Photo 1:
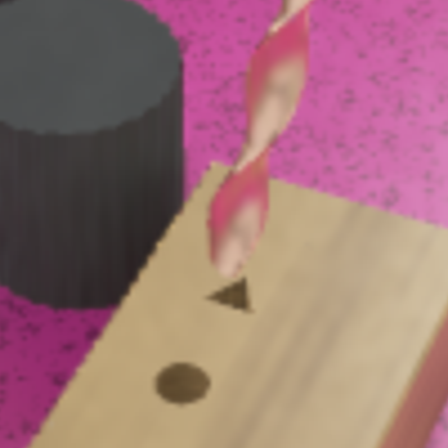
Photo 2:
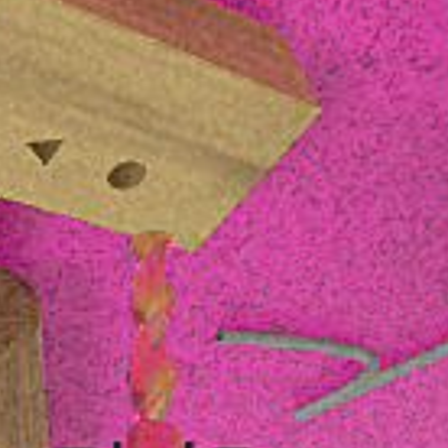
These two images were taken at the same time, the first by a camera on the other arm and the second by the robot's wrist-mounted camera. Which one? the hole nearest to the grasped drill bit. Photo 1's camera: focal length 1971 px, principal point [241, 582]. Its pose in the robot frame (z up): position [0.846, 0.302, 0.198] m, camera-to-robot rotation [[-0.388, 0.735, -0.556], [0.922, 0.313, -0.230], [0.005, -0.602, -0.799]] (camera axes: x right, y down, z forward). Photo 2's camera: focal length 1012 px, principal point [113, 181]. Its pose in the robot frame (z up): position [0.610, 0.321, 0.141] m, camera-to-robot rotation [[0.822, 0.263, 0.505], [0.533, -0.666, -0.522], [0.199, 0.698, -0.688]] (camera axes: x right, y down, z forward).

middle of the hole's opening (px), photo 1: [181, 383]
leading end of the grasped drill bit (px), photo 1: [223, 262]
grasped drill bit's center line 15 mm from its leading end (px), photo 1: [257, 142]
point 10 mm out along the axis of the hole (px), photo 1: [180, 325]
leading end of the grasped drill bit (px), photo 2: [153, 238]
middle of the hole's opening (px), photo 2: [127, 175]
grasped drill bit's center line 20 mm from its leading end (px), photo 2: [153, 316]
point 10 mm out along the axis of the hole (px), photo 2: [139, 218]
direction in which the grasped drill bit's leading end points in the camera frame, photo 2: [0.03, -0.48, 0.88]
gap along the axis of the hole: 19 mm
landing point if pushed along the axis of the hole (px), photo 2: [127, 154]
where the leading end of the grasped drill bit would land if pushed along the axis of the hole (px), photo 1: [223, 378]
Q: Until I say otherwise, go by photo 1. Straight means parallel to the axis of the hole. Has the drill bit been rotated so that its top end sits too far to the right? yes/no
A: yes
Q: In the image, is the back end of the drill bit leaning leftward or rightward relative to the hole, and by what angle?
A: Rightward, 14.5°
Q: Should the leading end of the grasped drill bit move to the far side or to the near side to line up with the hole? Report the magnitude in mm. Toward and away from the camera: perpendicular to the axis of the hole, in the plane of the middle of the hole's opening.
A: 1 mm to the near side
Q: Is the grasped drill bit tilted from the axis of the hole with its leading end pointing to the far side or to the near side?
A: near side
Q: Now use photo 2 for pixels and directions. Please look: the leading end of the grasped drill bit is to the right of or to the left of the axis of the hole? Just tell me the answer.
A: right
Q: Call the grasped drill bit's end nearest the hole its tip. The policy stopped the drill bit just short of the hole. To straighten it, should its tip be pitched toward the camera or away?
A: Its tip should be pitched toward the camera.
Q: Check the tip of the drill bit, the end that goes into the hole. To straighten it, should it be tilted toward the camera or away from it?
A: Toward the camera
